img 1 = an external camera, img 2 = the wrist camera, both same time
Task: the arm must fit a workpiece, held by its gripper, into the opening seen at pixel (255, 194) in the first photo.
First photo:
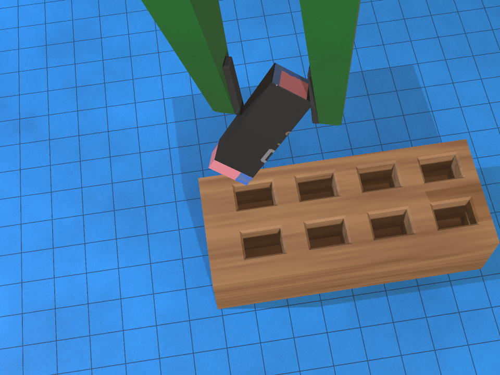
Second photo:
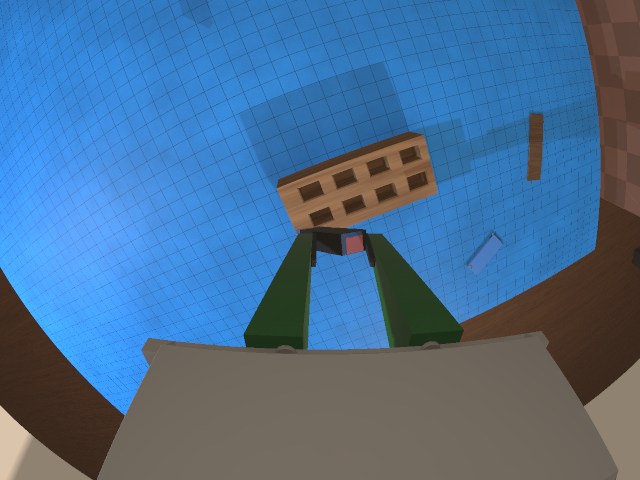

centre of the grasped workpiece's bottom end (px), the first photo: (229, 167)
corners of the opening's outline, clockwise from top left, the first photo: (234, 185), (271, 180), (276, 203), (238, 209)
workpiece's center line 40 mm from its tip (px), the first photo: (288, 90)
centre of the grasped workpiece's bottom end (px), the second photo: (308, 236)
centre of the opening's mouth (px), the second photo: (311, 191)
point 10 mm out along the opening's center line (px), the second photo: (312, 195)
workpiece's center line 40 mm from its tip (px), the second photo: (350, 241)
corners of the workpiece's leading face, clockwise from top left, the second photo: (296, 229), (318, 226), (319, 243), (297, 247)
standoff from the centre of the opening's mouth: 47.0 mm
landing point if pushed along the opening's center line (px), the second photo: (304, 210)
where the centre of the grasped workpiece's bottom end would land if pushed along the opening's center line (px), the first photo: (235, 223)
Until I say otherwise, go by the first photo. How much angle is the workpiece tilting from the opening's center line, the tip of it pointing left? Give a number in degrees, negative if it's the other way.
30
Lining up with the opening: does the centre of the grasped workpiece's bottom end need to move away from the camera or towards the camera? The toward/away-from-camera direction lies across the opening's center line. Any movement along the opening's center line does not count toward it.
away
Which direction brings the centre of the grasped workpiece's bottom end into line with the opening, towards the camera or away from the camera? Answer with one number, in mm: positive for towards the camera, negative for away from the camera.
-11.8
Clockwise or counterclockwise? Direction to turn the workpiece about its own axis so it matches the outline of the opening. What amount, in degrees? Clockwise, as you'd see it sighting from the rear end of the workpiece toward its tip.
counterclockwise, 20°
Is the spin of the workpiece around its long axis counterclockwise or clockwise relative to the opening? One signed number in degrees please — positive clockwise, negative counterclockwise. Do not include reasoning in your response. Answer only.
20
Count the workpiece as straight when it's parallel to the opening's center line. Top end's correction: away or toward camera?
toward
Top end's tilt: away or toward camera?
away
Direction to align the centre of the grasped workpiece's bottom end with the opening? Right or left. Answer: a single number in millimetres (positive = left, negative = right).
-8.6
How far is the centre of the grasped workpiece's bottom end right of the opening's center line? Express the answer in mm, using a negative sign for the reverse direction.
-8.6
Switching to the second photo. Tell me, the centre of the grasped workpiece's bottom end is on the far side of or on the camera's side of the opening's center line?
far side
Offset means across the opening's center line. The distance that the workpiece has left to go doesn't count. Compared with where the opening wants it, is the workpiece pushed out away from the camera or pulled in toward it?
Pushed out
